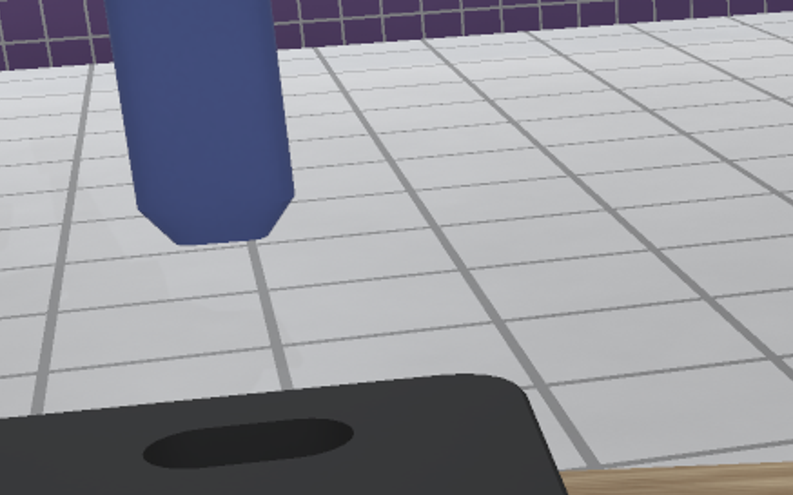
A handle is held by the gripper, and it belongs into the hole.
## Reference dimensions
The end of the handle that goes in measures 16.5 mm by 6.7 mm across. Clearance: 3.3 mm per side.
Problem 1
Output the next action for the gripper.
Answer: It's lined up and straight, so slide it straight in.
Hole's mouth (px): x=249, y=442
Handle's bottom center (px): x=222, y=238
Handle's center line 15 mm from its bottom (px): x=201, y=97
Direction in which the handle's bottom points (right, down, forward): [0.04, 0.92, 0.40]
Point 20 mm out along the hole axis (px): x=224, y=267
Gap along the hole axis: 22.6 mm
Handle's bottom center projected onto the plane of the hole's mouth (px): x=249, y=436
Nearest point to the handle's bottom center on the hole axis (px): x=221, y=243
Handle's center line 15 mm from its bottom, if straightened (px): x=202, y=97
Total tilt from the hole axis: 0.2°
